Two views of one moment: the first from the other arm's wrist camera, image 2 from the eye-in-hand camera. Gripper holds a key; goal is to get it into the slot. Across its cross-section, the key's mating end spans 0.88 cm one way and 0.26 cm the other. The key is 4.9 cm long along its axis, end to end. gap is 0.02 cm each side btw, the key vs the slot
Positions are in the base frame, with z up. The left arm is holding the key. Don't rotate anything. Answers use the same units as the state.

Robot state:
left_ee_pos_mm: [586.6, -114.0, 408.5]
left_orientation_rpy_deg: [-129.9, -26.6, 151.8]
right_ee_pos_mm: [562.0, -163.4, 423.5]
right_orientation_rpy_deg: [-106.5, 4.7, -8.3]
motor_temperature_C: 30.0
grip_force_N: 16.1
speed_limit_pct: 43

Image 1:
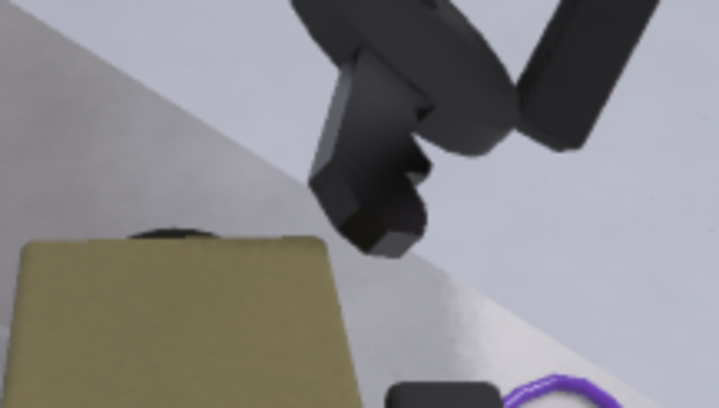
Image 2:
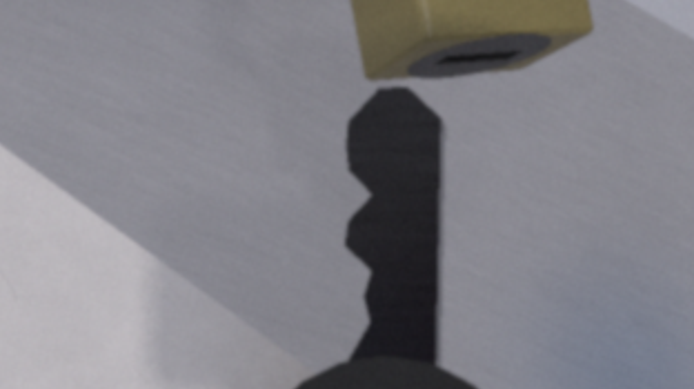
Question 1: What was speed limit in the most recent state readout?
43%

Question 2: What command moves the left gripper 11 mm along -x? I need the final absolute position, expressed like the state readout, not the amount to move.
[575.6, -114.0, 408.5]
